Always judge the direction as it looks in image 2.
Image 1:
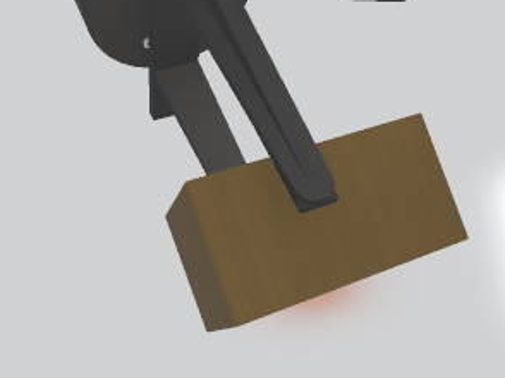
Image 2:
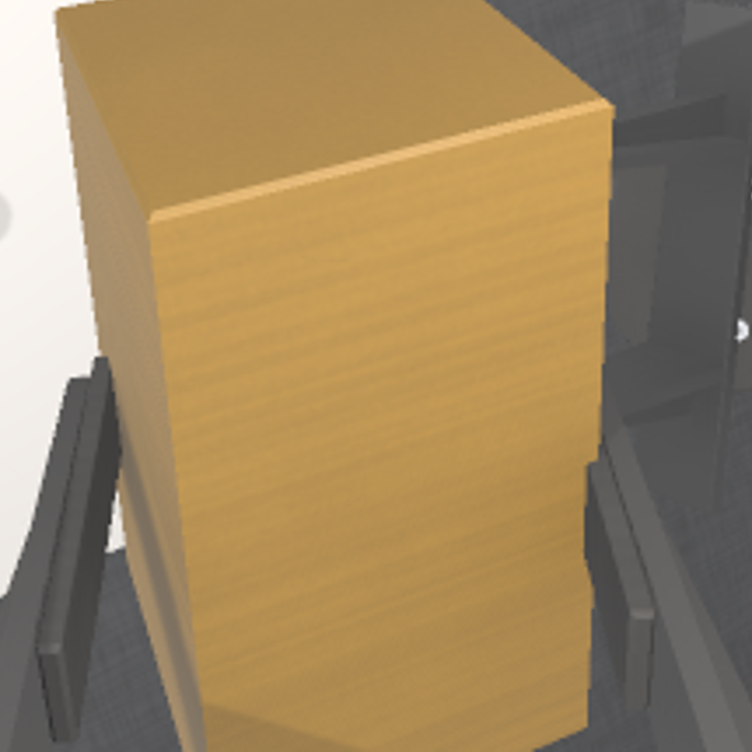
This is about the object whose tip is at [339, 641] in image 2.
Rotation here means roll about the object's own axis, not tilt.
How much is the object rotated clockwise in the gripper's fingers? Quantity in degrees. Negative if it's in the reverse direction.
-19

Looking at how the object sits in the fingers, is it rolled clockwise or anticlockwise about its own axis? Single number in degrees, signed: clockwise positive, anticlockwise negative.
-19
